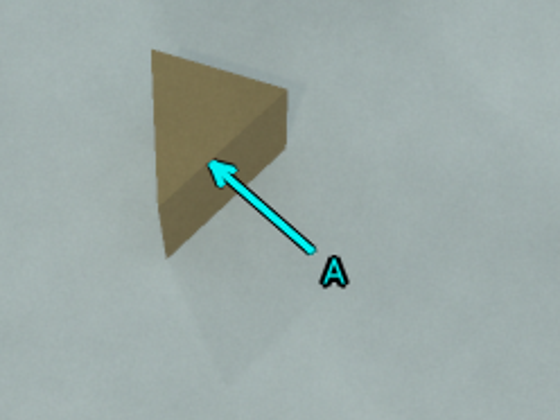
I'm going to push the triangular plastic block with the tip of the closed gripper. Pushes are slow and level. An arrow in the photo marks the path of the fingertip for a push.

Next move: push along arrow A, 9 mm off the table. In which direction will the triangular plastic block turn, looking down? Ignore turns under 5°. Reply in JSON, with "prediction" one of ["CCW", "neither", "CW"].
{"prediction": "neither"}
